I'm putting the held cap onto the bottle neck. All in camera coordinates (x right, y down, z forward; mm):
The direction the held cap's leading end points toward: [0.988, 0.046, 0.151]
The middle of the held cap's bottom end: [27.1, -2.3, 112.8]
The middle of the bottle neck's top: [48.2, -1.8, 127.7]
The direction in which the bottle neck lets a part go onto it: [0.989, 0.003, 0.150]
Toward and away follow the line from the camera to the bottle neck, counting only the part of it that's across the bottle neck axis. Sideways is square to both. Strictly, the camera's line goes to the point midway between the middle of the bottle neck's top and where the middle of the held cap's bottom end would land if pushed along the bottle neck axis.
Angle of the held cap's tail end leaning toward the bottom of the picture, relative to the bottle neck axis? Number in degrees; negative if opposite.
-2.5

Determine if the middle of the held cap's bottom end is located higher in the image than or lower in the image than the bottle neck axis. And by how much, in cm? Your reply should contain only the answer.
higher, 0.1 cm

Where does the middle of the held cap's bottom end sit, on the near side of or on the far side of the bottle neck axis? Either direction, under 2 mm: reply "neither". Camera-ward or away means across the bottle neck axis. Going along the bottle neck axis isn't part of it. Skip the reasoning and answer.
near side
